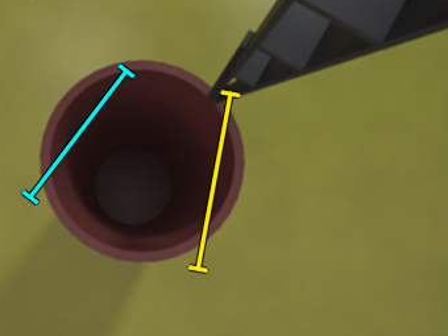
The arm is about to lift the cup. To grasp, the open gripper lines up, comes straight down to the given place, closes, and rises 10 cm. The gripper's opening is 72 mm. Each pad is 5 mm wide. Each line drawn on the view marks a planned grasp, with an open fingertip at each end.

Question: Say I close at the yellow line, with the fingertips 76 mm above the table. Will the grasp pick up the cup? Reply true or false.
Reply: false
